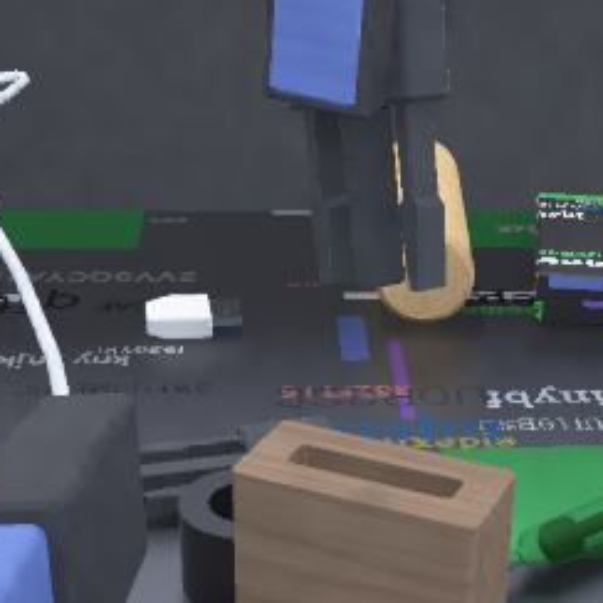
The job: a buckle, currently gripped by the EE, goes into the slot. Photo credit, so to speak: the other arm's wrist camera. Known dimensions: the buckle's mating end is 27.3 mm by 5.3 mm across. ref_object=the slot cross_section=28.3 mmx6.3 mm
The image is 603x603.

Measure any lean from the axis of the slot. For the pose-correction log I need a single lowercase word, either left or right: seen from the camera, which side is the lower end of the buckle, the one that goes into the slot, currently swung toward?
right

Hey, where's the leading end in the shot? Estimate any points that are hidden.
[381, 284]

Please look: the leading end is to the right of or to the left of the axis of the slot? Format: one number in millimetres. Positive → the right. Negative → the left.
0.4

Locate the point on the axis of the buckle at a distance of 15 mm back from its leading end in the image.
[372, 185]

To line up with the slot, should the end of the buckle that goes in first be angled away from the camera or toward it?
away

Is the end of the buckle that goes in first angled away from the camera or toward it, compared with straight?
toward

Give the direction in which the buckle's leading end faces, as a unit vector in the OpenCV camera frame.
[0.08, 0.97, 0.22]

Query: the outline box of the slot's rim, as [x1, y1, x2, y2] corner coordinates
[284, 443, 465, 499]

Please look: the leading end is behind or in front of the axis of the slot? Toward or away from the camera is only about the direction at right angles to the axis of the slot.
Behind

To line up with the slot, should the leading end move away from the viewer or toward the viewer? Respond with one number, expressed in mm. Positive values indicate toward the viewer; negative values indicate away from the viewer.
6.8

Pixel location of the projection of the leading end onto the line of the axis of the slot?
[378, 302]

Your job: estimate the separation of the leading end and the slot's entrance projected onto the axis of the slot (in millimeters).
28.8

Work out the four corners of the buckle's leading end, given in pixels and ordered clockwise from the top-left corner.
[319, 283], [346, 278], [447, 286], [420, 291]

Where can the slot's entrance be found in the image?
[374, 471]

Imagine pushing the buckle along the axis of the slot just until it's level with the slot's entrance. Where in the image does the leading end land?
[377, 450]

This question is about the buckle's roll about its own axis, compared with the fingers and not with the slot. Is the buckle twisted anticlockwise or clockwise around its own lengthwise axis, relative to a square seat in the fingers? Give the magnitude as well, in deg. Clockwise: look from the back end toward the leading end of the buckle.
26° clockwise

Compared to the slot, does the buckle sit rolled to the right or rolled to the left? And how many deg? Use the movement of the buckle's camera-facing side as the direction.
27° left

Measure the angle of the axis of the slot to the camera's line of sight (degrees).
60
